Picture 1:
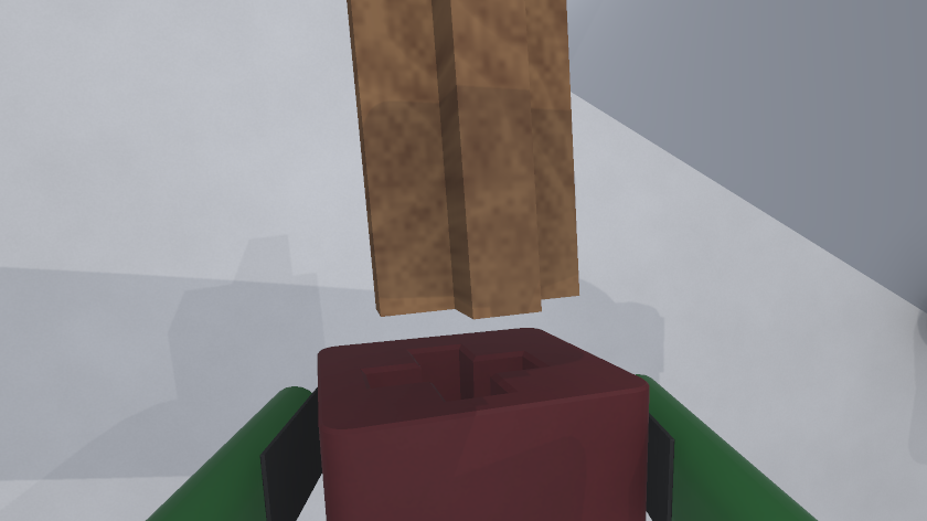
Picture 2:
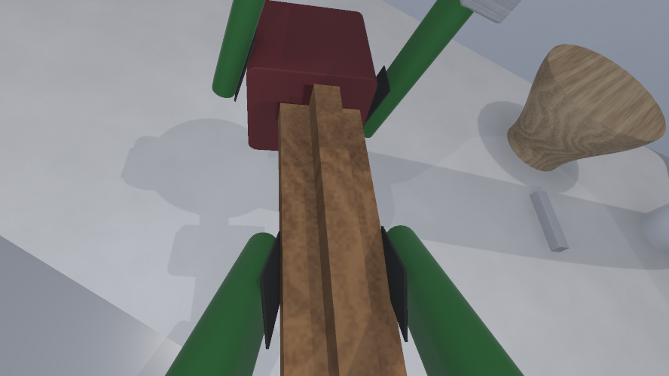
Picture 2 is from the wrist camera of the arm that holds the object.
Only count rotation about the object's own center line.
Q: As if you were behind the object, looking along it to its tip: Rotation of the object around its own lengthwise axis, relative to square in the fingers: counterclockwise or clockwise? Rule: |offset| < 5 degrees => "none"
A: clockwise
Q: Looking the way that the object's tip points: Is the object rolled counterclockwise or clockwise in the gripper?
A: clockwise
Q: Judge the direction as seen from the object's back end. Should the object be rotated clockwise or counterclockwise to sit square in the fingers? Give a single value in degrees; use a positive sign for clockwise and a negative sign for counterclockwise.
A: -13
